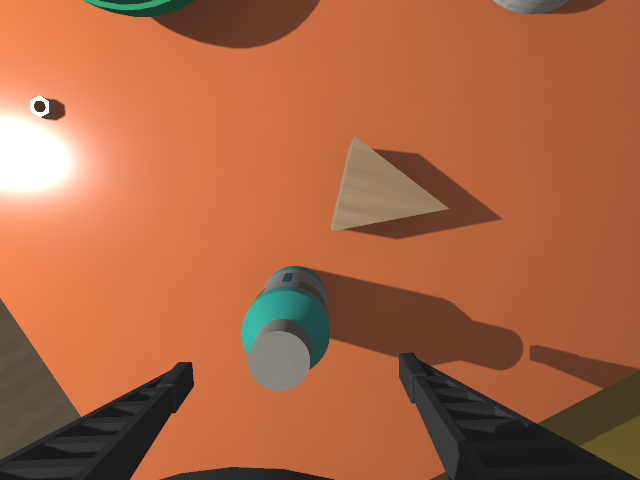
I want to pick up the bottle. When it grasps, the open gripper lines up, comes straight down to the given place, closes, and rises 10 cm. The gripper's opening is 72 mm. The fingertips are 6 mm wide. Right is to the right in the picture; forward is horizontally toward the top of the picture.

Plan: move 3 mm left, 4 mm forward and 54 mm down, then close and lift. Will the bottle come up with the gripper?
No.
